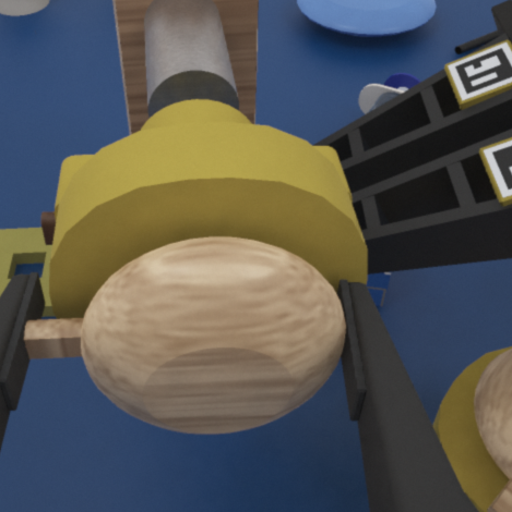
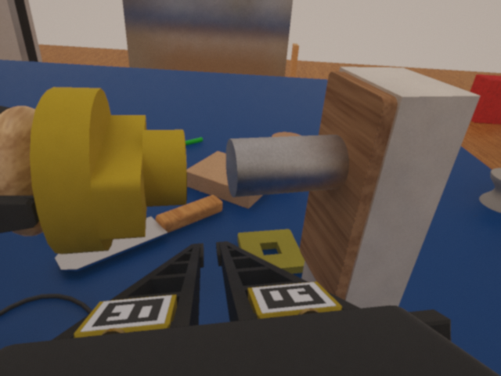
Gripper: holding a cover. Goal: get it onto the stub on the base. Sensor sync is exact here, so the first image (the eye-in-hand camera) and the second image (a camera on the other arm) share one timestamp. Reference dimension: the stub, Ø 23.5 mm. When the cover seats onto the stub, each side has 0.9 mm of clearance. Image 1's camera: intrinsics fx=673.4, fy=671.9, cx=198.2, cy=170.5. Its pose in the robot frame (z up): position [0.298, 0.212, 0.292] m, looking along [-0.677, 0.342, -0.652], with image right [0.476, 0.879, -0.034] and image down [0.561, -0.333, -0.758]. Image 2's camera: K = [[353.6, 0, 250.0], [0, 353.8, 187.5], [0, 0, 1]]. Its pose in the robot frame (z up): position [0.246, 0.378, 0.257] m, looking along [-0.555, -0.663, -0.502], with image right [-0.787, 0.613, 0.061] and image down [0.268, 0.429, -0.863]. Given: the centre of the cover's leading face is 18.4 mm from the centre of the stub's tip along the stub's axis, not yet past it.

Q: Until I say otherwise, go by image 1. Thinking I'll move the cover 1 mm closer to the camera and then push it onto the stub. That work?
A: No. That move goes the wrong way. Shift the cover 1 mm farther from the camera. Then push it straight on.
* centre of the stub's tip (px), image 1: x=193, y=109
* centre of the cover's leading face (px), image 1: x=197, y=150
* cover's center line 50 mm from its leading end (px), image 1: x=212, y=322
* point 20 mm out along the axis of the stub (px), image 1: x=200, y=158
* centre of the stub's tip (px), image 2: x=231, y=168
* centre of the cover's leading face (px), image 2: x=184, y=167
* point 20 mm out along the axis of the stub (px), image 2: x=180, y=171
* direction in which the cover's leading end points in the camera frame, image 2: [0.97, -0.04, 0.23]
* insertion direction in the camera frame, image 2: [0.97, -0.07, 0.24]
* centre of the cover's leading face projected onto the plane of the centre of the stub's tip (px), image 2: x=230, y=164
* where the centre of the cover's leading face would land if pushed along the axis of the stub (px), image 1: x=191, y=105
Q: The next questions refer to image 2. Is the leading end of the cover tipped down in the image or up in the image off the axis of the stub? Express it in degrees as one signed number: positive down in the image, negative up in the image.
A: +2
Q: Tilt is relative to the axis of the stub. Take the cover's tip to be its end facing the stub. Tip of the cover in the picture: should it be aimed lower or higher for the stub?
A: higher
